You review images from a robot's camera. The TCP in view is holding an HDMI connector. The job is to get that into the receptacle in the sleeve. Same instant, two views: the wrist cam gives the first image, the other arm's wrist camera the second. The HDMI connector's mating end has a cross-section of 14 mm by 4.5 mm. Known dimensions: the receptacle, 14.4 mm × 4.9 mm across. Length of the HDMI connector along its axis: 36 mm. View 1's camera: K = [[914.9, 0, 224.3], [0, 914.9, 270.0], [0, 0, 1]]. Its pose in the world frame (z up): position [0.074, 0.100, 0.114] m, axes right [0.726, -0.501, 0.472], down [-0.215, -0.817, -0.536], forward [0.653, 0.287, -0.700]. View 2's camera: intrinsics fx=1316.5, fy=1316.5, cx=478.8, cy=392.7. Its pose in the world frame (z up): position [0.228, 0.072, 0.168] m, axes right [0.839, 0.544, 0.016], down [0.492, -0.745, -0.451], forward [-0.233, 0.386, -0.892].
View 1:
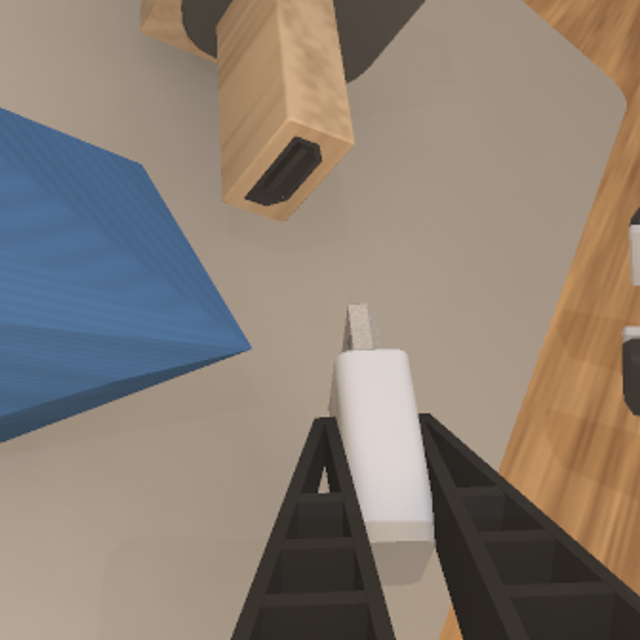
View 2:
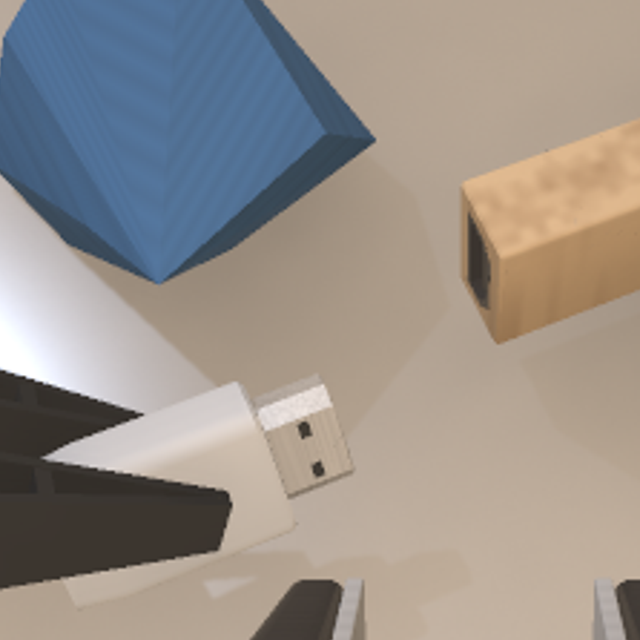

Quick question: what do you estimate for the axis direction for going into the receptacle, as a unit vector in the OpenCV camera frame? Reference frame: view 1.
[-0.03, -0.80, 0.60]

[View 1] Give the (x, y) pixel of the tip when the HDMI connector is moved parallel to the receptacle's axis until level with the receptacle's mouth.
(342, 207)

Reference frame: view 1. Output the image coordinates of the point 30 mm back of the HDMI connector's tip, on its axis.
(384, 518)

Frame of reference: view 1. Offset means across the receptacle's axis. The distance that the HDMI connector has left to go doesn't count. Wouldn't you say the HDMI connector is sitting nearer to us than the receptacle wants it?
No

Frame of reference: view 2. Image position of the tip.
(339, 427)

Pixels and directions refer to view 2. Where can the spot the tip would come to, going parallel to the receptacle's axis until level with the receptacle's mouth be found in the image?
(519, 357)

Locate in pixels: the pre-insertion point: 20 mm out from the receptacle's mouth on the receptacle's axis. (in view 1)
(295, 274)

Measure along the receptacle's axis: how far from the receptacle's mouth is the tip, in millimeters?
24.3 mm

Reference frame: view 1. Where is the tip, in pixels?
(359, 328)

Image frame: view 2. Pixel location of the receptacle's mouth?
(478, 267)

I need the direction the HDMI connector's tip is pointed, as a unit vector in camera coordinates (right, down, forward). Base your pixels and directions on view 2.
[0.91, -0.36, 0.20]

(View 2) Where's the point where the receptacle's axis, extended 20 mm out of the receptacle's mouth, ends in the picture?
(332, 321)

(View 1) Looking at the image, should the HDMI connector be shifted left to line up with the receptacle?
Yes

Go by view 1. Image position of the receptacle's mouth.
(286, 174)

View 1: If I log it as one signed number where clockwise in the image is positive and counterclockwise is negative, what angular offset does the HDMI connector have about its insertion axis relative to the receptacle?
-30°

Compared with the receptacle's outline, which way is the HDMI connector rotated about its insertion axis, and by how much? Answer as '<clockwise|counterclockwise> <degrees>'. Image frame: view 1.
counterclockwise 30

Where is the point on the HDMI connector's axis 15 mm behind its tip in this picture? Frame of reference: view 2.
(223, 473)

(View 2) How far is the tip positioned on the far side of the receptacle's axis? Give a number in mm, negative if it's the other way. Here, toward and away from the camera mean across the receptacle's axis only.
-3.5

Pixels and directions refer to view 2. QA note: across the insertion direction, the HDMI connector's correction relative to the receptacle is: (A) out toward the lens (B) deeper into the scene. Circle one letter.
B
